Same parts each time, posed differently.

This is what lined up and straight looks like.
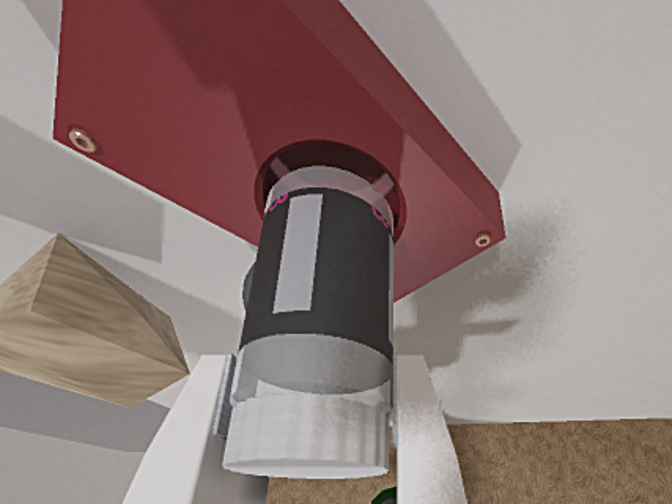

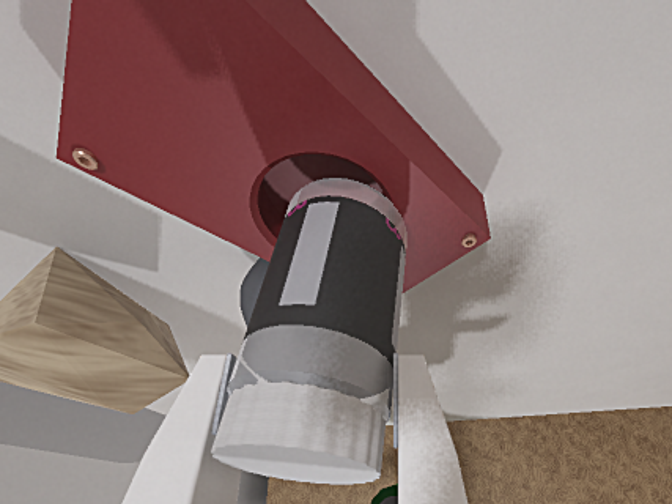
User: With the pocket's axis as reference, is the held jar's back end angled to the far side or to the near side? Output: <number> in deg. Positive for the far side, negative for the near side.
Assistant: -4
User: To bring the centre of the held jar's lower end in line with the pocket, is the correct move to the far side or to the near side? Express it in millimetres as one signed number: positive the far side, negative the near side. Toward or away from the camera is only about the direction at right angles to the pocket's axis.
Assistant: 1.4
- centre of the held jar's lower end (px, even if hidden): (348, 231)

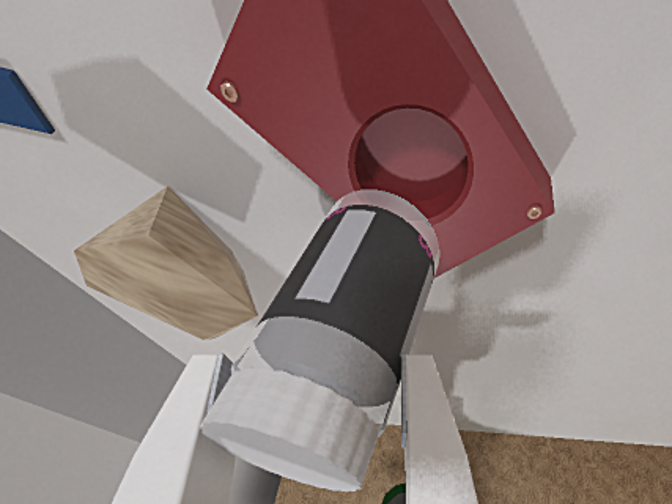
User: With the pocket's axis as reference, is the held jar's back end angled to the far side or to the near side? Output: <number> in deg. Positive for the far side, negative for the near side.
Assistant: -4
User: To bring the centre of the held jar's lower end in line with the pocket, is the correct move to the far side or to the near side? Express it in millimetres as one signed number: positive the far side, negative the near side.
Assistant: -1.1
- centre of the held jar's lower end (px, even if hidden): (383, 243)

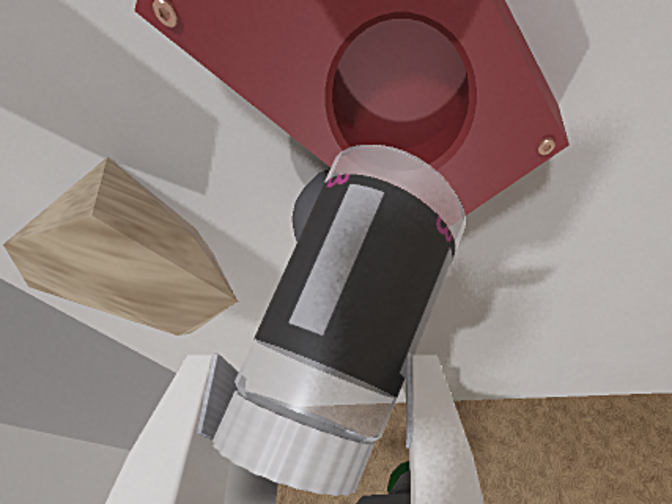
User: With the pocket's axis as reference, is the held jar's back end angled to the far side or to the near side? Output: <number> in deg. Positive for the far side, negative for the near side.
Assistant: 15
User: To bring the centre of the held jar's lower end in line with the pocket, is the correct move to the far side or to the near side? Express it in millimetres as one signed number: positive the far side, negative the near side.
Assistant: 0.0
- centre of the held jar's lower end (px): (401, 198)

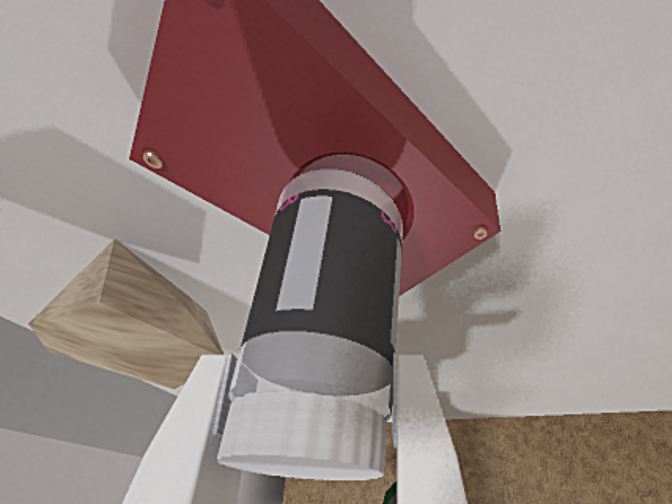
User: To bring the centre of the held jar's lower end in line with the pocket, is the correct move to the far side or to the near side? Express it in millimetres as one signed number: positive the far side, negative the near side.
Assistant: 12.4
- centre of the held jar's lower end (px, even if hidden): (342, 222)

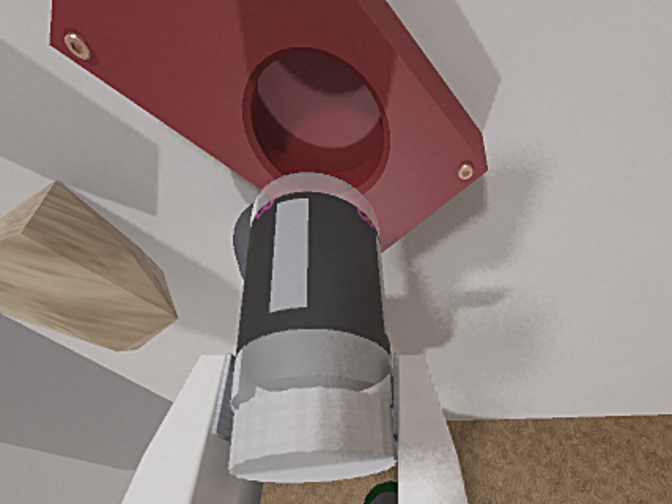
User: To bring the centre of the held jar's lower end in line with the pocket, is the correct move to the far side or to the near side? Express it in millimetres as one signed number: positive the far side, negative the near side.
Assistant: -9.4
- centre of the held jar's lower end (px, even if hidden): (317, 225)

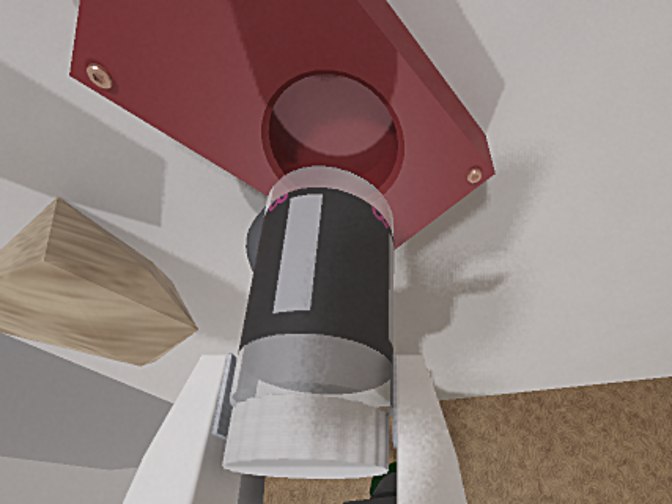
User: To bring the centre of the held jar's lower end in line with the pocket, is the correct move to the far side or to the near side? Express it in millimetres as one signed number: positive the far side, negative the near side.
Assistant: -2.3
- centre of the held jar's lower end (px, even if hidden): (332, 219)

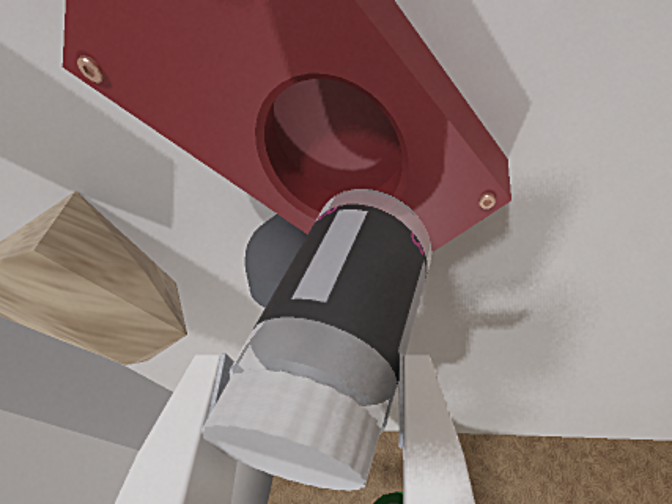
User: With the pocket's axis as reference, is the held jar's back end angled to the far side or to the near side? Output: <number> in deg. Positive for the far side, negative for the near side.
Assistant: -4
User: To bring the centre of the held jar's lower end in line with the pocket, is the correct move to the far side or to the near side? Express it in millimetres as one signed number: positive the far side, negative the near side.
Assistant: -11.4
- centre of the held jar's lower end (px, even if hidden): (375, 243)
